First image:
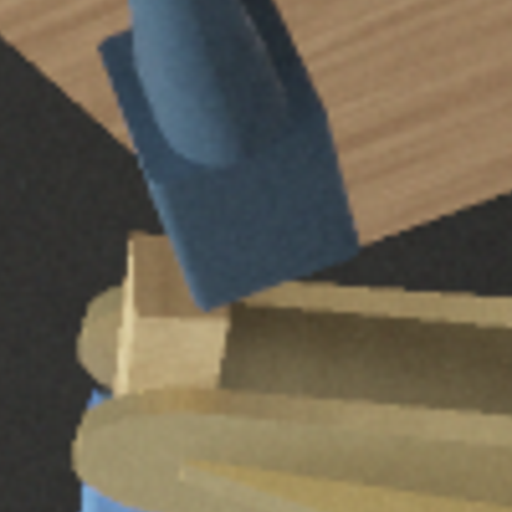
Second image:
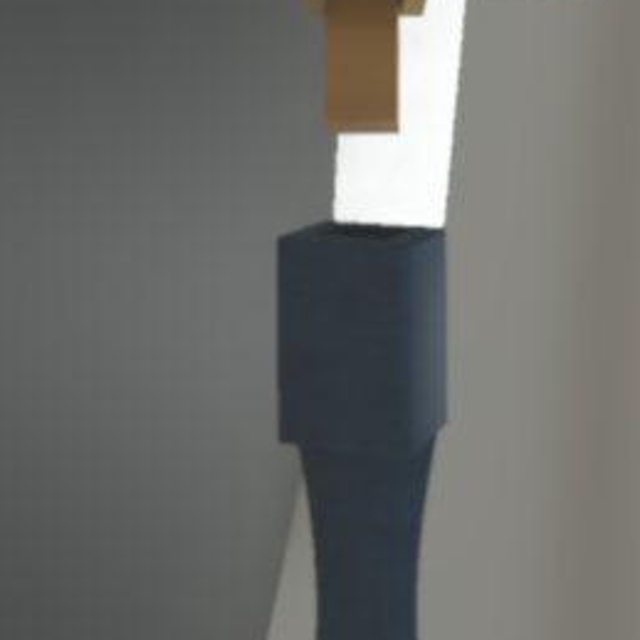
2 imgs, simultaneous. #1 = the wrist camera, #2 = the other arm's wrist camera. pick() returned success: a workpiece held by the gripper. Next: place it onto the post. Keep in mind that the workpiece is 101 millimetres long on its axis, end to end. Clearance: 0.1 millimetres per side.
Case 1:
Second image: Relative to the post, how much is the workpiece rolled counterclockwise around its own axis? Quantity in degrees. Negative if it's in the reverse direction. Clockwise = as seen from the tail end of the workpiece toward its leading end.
17

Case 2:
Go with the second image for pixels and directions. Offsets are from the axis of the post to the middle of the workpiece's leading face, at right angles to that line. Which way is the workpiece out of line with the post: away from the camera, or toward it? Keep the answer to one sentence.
It is out of line toward the camera.

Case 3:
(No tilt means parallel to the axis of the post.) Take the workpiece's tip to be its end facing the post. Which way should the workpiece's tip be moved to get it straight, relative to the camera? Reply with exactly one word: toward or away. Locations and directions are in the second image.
away
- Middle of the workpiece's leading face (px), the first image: (251, 213)
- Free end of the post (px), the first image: (179, 276)
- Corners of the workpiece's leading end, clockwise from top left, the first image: (143, 173), (300, 114), (365, 255), (200, 317)
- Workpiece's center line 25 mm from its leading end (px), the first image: (187, 11)
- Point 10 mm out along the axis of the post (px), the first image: (189, 206)
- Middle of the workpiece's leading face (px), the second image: (363, 231)
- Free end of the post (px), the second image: (363, 128)
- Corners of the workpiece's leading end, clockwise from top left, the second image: (272, 237), (326, 219), (448, 226), (406, 245)
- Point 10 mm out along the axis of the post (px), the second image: (363, 239)
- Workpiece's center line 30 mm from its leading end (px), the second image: (366, 582)
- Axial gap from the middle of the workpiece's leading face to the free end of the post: 9.7 mm
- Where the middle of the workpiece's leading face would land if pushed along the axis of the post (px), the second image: (363, 119)
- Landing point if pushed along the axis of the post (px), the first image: (239, 281)
